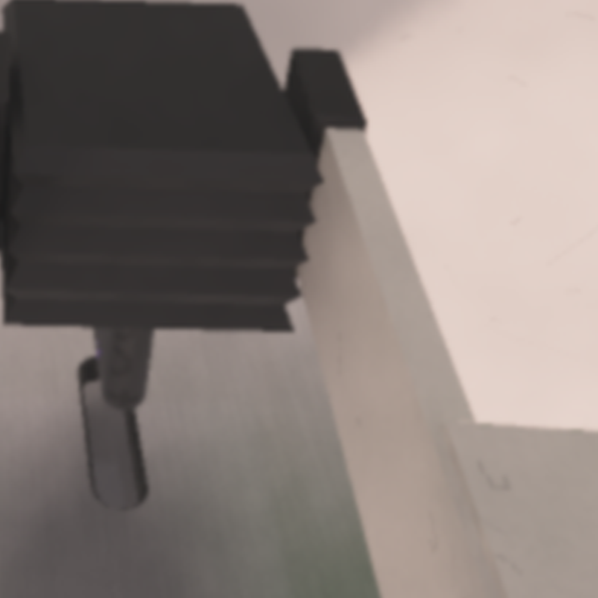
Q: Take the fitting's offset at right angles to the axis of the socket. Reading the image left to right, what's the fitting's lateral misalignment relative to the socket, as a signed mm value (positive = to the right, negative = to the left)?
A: -1 mm
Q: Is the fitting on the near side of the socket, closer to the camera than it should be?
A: No
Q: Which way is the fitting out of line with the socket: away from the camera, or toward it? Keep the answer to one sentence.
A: It is out of line away from the camera.
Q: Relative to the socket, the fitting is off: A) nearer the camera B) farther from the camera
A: B
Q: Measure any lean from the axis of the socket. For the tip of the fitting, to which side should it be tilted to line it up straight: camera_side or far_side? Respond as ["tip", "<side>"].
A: ["tip", "far_side"]
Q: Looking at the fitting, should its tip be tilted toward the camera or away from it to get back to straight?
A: away
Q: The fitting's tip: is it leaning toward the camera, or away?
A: toward
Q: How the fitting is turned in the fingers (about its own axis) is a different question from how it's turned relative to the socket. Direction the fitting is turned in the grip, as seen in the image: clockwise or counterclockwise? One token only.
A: counterclockwise
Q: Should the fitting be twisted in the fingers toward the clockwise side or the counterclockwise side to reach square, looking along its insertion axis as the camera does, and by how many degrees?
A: the clockwise side, 3.5 degrees
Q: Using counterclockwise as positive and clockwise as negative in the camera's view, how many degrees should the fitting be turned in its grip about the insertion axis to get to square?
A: -3.5°
